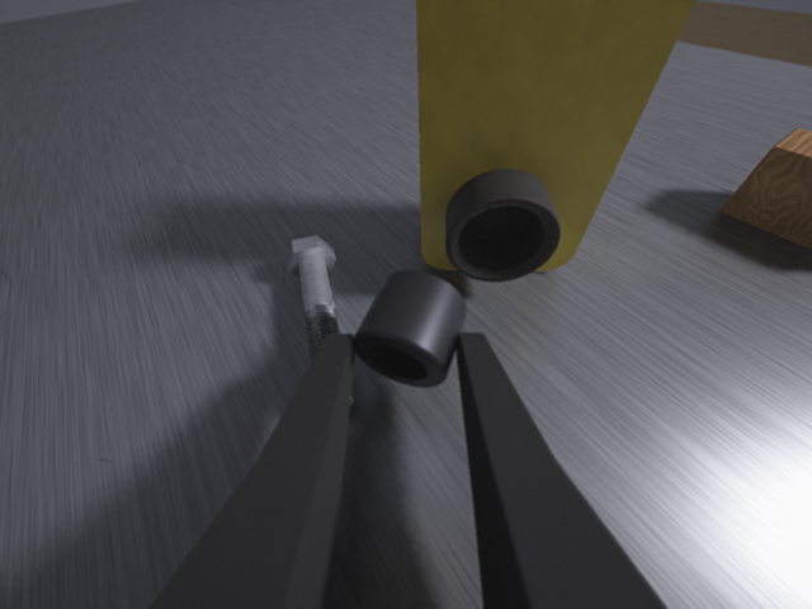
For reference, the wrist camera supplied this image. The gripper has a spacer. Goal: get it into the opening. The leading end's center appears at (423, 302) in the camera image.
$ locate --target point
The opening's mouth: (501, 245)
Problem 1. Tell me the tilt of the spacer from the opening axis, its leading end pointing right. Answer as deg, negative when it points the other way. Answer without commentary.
+17
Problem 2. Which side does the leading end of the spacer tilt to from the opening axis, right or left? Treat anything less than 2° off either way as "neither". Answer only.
right
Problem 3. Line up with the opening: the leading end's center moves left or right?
right
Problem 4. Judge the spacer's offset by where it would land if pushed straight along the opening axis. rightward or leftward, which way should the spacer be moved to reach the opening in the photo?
rightward
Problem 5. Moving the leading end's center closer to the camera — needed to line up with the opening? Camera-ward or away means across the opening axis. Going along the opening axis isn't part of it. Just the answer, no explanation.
yes
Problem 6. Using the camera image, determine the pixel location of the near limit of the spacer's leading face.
(417, 270)
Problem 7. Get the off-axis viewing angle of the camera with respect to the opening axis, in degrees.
43°
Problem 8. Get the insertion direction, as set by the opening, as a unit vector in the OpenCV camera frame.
[0.07, -0.79, 0.61]
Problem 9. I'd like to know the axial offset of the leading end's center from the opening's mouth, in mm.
18.9 mm
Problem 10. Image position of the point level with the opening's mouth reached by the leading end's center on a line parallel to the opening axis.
(425, 254)
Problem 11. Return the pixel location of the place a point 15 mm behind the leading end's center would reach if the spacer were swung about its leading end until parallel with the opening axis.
(421, 349)
